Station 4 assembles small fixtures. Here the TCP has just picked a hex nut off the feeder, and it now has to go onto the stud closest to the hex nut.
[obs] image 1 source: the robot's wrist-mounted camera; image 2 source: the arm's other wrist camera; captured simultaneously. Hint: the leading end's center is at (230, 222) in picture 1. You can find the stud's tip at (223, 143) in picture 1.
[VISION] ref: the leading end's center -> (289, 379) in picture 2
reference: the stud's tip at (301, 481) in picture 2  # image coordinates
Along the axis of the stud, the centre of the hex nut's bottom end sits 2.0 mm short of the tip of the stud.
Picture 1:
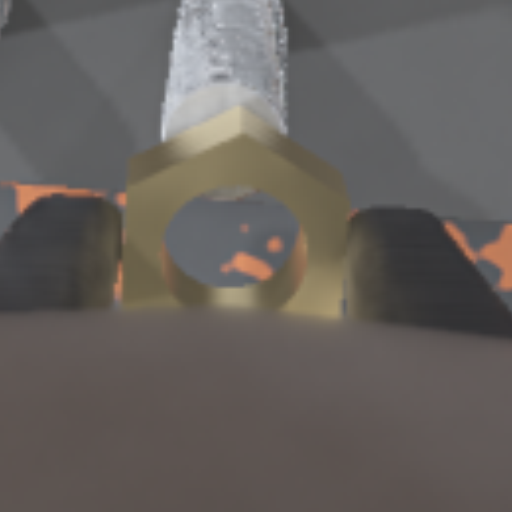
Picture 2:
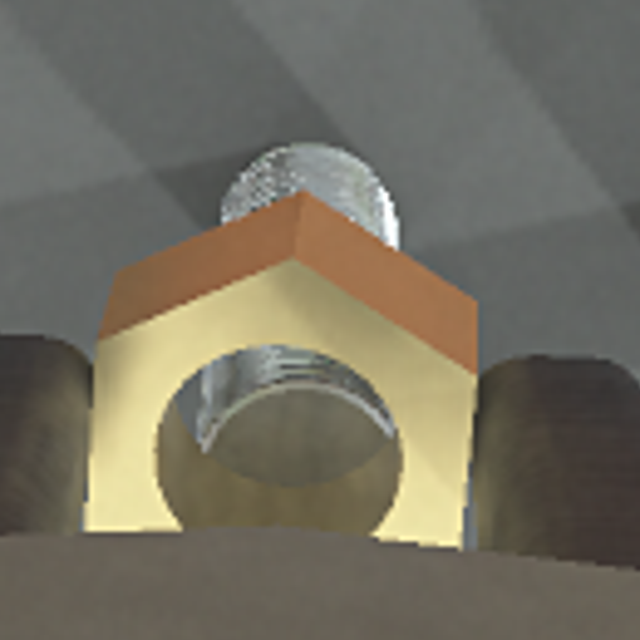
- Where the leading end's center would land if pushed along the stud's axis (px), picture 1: (230, 213)
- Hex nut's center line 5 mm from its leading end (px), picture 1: (232, 242)
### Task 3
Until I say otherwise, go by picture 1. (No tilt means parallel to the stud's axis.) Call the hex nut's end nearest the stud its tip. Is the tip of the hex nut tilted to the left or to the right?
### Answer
The tip is tilted to the left.
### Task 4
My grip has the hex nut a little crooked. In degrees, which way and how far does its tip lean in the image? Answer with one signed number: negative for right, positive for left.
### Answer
2°
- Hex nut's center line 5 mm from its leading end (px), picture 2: (282, 425)
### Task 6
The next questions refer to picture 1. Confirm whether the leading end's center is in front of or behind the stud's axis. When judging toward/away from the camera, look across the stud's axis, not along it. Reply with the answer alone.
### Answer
Behind
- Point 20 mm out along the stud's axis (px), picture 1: (218, 235)
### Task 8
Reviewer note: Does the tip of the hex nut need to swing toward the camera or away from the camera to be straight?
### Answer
The tip needs to swing 3° toward the camera.
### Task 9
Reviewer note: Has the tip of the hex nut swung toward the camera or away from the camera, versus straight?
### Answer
The tip has swung 3° away from the camera.
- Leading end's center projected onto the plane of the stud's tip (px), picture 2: (290, 364)
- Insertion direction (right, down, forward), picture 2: [0.07, -0.33, 0.94]
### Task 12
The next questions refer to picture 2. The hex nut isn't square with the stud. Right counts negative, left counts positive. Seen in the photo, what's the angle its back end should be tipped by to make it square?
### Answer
-3°
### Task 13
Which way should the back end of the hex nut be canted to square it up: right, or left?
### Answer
It should be canted right.
